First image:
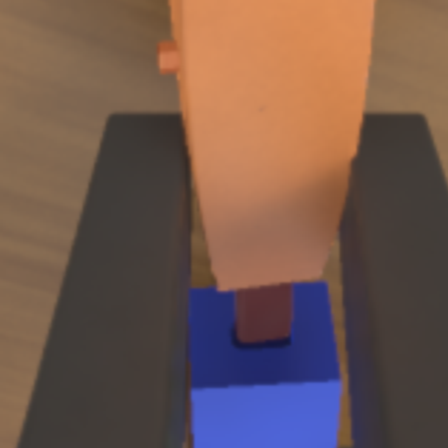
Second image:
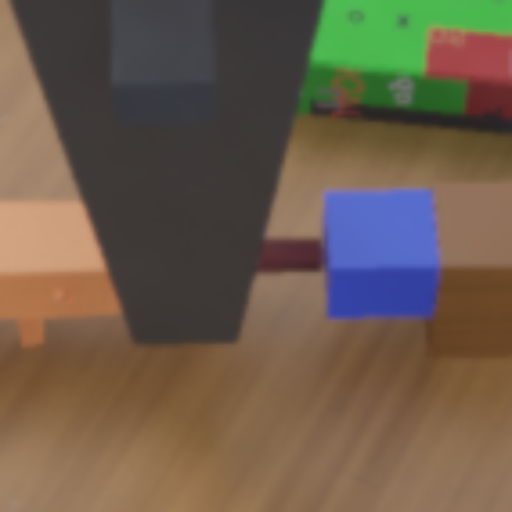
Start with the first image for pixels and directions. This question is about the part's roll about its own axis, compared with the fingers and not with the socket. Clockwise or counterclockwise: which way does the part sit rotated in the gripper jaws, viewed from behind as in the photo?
Counterclockwise
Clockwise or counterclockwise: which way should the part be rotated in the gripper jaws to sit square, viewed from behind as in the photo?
Clockwise
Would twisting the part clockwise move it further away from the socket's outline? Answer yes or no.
No
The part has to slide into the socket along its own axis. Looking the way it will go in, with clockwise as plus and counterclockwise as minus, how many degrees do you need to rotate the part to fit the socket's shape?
+6°
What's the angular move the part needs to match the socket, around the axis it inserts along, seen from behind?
6 degrees clockwise
